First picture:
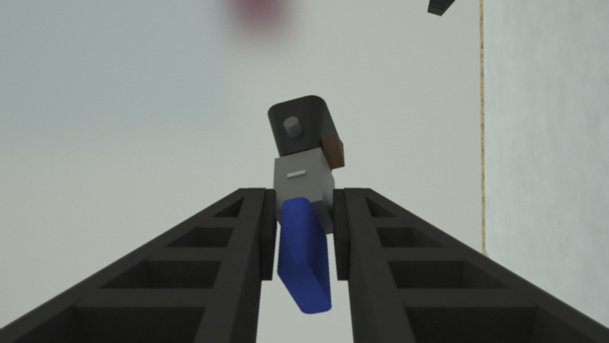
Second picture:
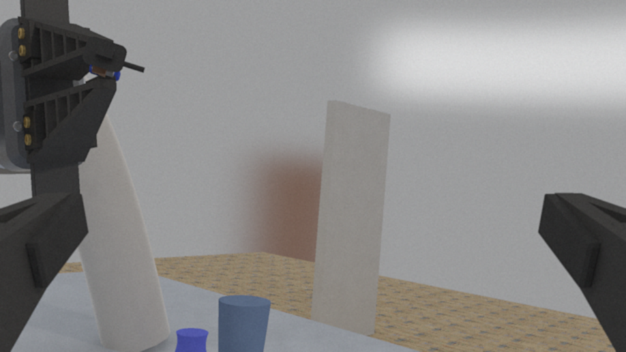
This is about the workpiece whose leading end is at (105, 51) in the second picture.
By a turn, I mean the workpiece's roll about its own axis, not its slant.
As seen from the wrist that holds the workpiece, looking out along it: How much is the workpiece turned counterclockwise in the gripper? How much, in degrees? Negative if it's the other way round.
18
